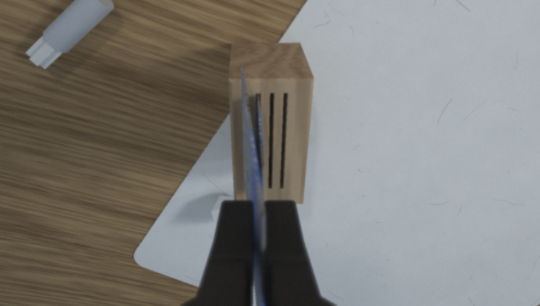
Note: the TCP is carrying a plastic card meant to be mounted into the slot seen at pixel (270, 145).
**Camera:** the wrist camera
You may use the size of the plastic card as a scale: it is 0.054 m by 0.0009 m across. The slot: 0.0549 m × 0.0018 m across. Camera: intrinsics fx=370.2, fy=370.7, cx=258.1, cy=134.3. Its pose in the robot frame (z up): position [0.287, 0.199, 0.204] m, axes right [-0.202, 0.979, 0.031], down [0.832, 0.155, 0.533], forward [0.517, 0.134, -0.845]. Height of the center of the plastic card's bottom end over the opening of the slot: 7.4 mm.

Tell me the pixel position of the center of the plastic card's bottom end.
[243, 125]
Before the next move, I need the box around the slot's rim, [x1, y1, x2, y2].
[268, 94, 273, 188]
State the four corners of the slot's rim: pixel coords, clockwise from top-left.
[269, 94], [273, 94], [271, 187], [268, 188]
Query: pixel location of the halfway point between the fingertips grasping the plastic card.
[258, 226]
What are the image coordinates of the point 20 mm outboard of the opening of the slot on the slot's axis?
[273, 170]
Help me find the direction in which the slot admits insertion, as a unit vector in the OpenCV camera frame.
[-0.03, -0.53, 0.85]
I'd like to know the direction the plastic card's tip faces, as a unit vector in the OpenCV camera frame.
[-0.09, -0.51, 0.86]
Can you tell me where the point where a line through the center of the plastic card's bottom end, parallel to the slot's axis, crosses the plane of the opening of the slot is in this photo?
[243, 116]
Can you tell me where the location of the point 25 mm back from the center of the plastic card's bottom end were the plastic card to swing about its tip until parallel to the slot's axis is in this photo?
[243, 158]
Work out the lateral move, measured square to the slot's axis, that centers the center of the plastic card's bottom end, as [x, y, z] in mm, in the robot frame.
[12.9, 15.7, 0.0]
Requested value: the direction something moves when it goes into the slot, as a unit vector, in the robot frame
[0.00, 0.00, -1.00]
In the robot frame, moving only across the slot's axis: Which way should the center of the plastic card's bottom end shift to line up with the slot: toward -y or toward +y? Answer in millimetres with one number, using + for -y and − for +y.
-15.7
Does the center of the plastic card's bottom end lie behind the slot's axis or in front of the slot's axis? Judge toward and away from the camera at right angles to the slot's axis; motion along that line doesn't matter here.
in front
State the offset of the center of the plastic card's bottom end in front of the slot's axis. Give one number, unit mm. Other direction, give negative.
16.4
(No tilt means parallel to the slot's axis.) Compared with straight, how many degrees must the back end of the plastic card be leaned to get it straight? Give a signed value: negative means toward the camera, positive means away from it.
+2°
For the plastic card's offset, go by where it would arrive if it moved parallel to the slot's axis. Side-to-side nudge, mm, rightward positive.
12.0 mm
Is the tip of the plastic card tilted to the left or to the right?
The tip is tilted to the left.
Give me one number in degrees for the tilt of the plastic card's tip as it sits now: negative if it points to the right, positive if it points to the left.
+3°
